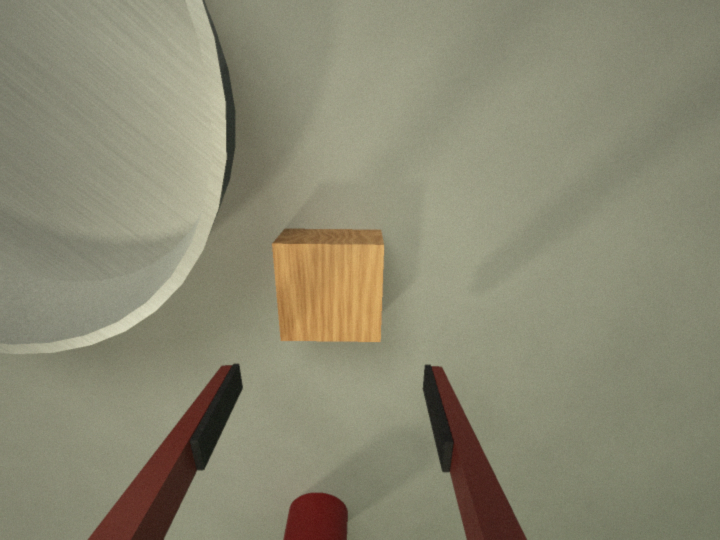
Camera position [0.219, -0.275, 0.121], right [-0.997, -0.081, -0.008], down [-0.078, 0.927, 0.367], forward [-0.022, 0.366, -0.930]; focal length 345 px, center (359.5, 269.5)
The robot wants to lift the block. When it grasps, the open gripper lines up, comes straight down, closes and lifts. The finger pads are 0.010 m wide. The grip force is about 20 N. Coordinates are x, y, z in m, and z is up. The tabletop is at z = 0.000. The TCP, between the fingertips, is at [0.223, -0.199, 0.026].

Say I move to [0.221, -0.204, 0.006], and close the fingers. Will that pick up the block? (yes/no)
no

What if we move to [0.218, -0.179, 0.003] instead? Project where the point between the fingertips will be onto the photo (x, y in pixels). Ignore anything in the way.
[345, 378]

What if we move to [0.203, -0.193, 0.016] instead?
[388, 373]

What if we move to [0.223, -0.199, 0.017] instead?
[334, 359]

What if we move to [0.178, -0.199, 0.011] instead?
[454, 358]
